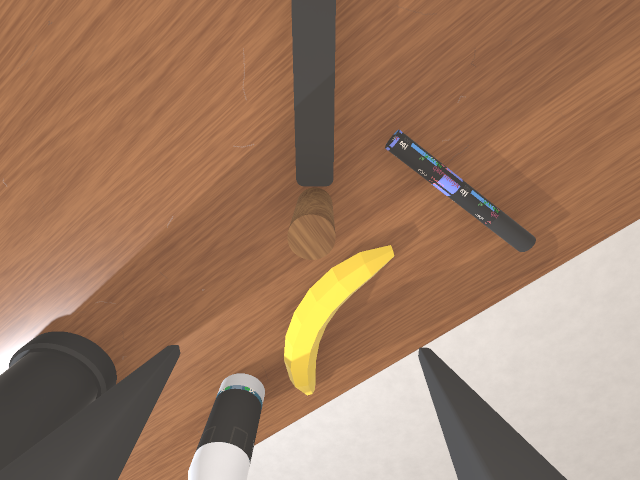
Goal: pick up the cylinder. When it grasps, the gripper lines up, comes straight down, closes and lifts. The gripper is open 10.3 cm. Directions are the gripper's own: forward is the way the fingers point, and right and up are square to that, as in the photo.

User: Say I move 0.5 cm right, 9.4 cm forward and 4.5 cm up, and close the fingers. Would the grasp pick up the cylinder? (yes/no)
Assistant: no

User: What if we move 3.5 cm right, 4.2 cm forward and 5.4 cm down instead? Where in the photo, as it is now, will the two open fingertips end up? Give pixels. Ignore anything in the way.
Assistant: [278, 376] and [448, 378]

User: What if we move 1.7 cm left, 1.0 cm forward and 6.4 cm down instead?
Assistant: [172, 436] and [367, 438]

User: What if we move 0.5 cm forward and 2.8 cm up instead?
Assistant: [174, 285] and [423, 287]

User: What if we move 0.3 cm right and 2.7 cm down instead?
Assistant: [194, 396] and [418, 399]

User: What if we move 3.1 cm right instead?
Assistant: [250, 350] and [490, 352]

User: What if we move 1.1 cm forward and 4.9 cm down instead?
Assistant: [202, 413] and [402, 415]

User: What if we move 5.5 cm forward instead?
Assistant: [217, 287] and [393, 289]

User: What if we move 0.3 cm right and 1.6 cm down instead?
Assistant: [191, 379] and [420, 382]
